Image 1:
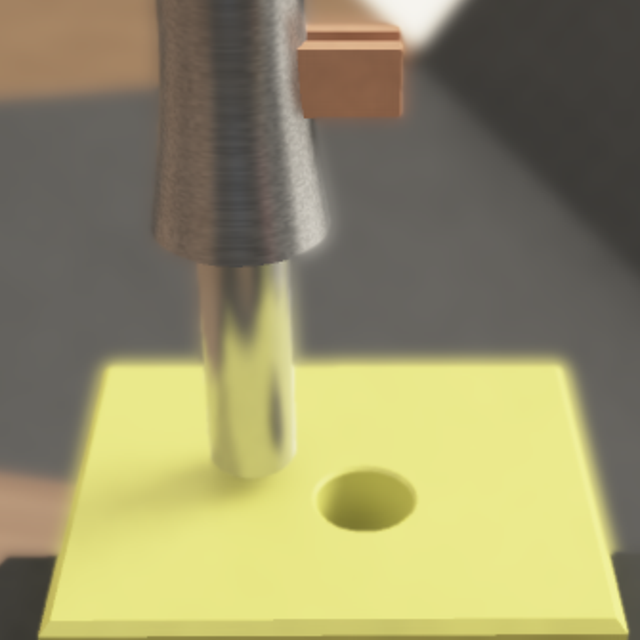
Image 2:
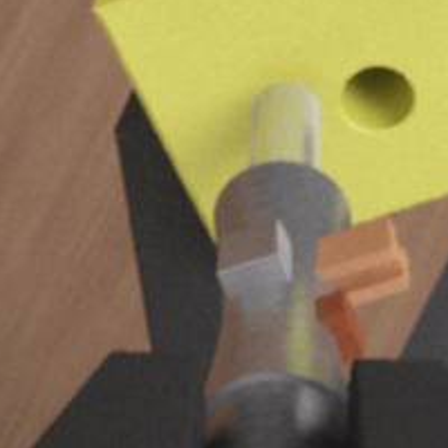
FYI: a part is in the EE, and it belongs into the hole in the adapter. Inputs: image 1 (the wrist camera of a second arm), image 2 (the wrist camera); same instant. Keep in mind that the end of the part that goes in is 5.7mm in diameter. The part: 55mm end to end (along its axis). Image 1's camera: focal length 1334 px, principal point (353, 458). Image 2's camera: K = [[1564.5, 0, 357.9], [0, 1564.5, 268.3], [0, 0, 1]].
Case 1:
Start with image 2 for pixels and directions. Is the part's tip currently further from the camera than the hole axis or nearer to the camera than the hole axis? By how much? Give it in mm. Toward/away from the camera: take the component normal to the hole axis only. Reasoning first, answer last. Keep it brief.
Image 2: tip at (285, 109), hole at (377, 100)
Image 1: tip at (252, 452), hole at (364, 497)
Let g be the gap along the axis, d the offset away from image 2's camera, and s the offset to the right in image 2
s ≈ -7.9 mm
In image 2 it looks 0.3 mm out along the axis: 0.49 g + 0.87 d + 0.05 s = 0.3
In image 1 it looks 2.9 mm out along the axis: 0.77 g - 0.6 d - 0.2 s = 2.9
Solving: g = 1.6 mm, d = -0.1 mm
Final answer: 0.1 mm nearer
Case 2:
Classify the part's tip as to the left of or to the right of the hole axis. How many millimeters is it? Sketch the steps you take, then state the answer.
Tip at (285, 109), hole at (377, 100)
Gap along the axis ≈ 1.6 mm
Pushed straight in, it lands at (286, 100)
Its miss has a component of 91.4 px to the left
Scale that way ≈ 11.59 px/mm
Offset = 91.4 / 11.59 = 7.9 mm
Final answer: 7.9 mm left
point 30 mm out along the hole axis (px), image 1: (371, 45)
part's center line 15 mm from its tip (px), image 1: (242, 251)
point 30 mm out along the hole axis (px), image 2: (390, 309)
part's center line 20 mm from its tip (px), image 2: (281, 242)
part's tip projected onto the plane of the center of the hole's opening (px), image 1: (253, 471)
